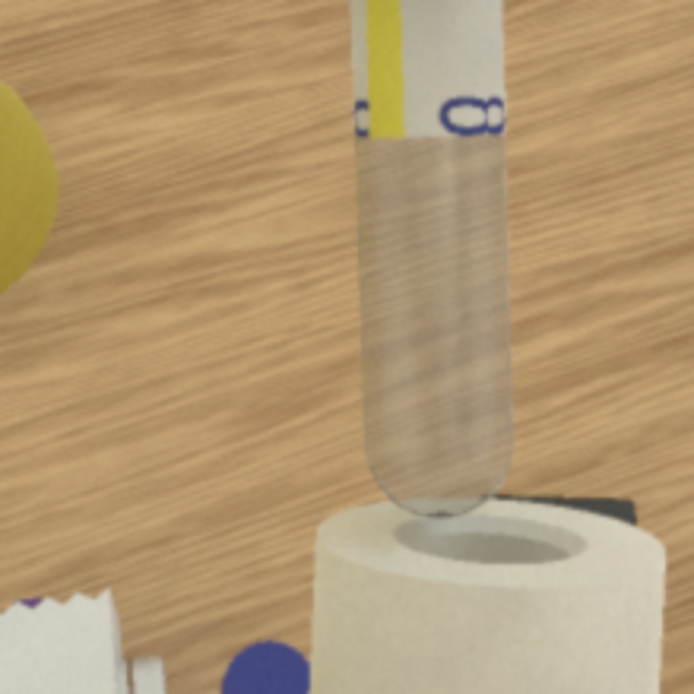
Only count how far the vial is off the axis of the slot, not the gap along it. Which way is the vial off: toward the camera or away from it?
Away from the camera, 2.1 mm.
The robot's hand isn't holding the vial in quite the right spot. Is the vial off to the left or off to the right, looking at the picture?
It's off to the left.
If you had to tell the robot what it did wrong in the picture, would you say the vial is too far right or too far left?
I'd say it's too far left.
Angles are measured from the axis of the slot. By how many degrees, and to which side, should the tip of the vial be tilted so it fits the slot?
4° to the left
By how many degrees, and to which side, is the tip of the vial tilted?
4° to the right
